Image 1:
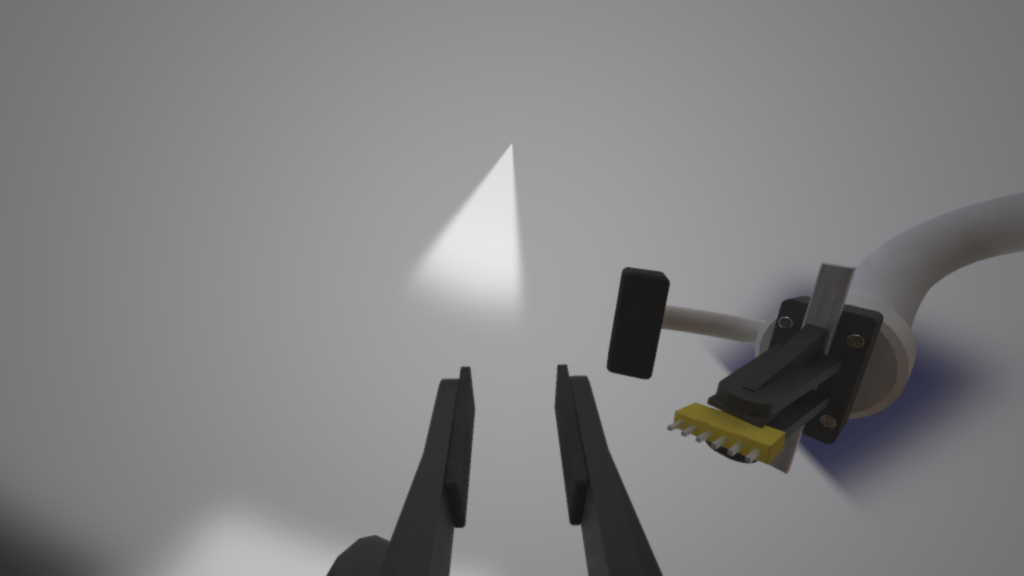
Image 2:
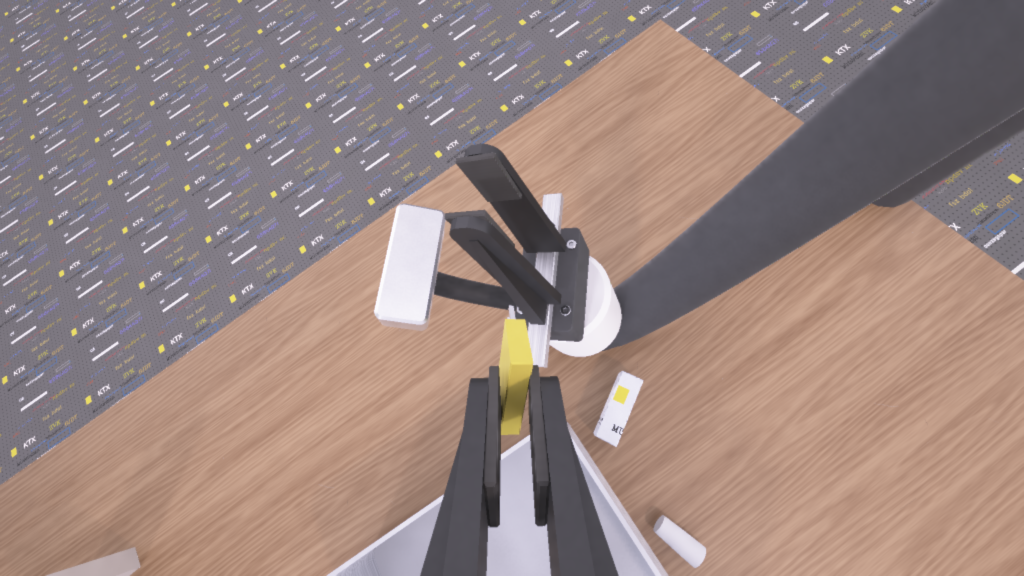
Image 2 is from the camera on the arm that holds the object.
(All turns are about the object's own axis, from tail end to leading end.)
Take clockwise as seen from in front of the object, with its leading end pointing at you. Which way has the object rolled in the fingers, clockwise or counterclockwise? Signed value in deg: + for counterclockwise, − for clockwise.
8

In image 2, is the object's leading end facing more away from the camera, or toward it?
Away

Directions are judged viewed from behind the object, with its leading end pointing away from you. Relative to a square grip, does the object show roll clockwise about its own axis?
Yes
